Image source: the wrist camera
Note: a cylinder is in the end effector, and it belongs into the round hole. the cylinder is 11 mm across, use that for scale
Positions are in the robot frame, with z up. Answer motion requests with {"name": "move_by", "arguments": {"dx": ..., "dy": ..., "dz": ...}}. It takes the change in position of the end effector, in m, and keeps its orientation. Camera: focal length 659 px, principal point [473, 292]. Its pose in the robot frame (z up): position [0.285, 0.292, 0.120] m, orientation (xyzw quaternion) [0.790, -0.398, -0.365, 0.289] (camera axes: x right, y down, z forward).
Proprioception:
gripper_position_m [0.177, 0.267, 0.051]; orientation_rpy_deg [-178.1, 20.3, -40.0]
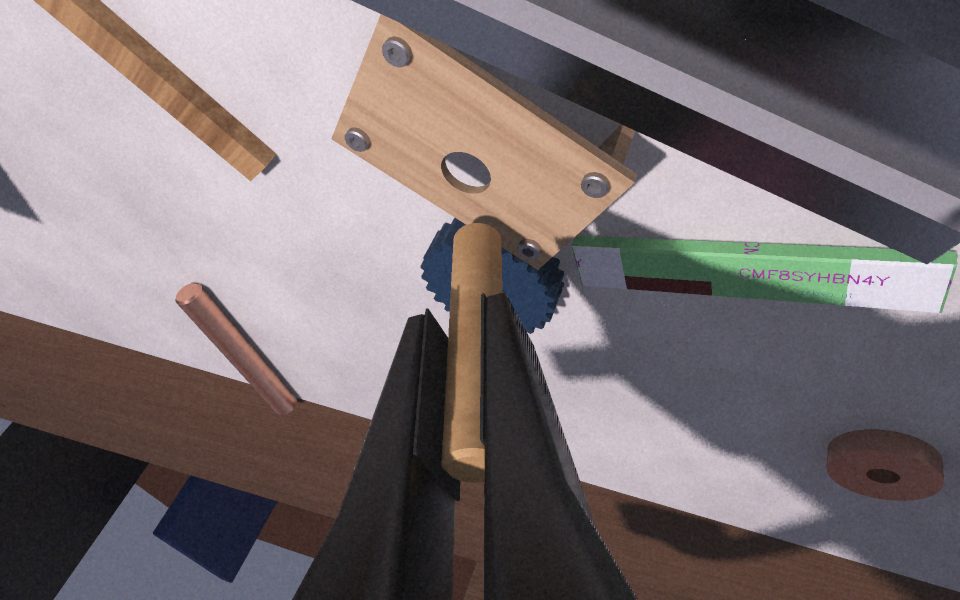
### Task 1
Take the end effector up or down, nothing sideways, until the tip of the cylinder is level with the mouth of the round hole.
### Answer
{"name": "move_by", "arguments": {"dx": 0.000, "dy": 0.000, "dz": -0.005}}
